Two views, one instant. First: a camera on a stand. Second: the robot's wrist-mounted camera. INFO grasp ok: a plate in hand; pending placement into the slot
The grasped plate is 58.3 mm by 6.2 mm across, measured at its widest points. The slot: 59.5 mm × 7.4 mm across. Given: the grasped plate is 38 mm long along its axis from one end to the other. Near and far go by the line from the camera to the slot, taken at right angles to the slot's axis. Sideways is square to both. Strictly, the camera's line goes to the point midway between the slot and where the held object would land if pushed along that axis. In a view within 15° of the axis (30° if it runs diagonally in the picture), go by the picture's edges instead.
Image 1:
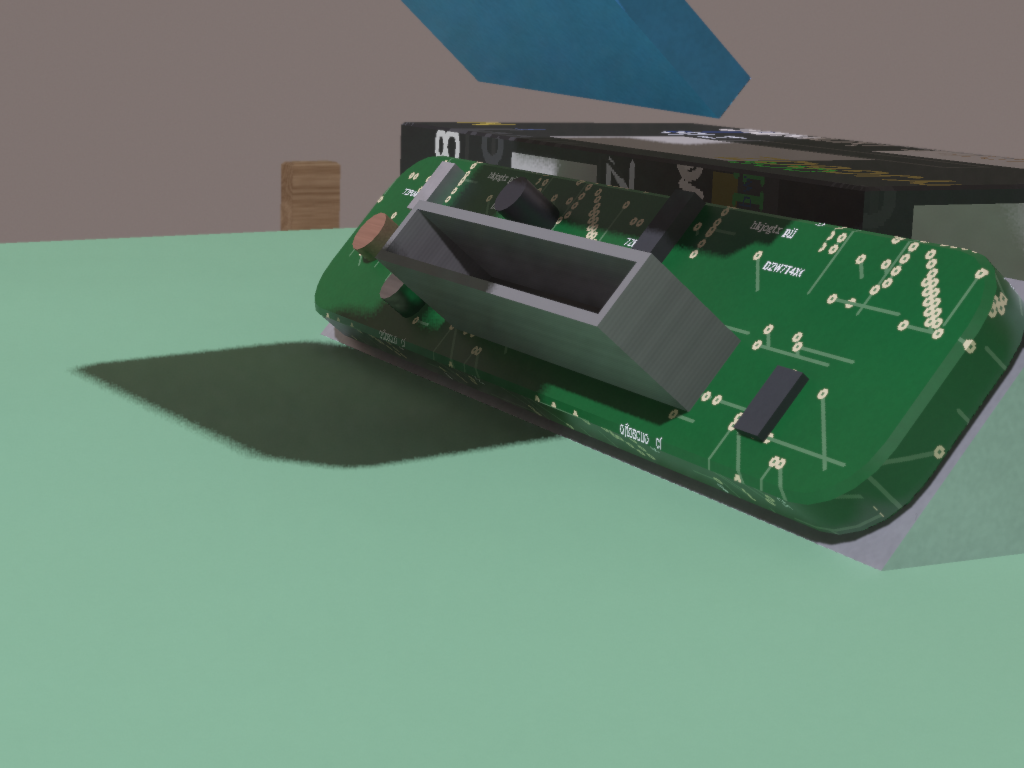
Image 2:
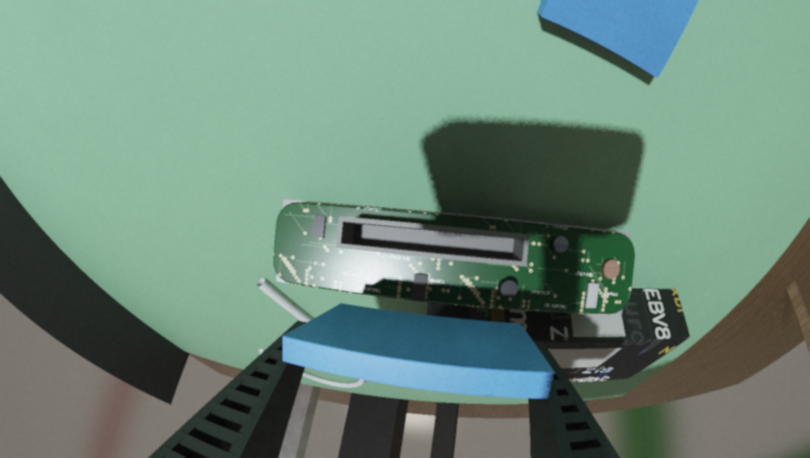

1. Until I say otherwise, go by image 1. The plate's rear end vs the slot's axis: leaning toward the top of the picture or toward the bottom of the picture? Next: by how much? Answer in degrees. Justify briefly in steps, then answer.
Leading end at [602, 80]
10 mm back along its center line: [553, 27]
If it were straight, that would be at [550, 28]
The difference has a component of 2.5 px toward the top of the picture
At about 8.09 px/mm, that's 2.5 / 8.09 = 0.3 mm
Its rear end leans asin(0.3 / 10) = 2° that way, so its leading end points toward the bottom of the picture
So: up, 2 deg

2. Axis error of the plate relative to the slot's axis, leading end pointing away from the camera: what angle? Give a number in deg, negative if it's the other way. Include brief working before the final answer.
If it were straight, the plate would be seen about 66° from end-on
It's seen about 64° from end-on
Its rear end leans 66 - 64 = 2° nearer to the camera, so its leading end points further from the camera
So: 2
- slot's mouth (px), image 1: [497, 255]
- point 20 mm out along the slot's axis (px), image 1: [386, 153]
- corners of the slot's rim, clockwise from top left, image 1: [417, 208], [637, 261], [598, 314], [385, 250]
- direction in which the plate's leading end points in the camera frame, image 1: [0.63, 0.59, 0.51]
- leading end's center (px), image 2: [428, 324]
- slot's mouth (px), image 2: [431, 241]
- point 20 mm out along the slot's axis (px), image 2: [429, 241]
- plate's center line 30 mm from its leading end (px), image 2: [416, 359]
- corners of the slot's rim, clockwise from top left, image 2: [342, 221], [524, 238], [522, 261], [340, 243]
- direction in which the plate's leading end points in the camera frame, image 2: [0.15, 0.01, 0.99]
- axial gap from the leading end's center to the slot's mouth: 2.5 mm
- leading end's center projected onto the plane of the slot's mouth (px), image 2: [428, 322]
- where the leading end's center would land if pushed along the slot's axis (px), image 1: [614, 93]

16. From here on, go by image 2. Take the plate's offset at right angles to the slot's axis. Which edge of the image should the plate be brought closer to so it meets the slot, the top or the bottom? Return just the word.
top

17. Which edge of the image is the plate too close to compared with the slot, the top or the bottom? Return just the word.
bottom
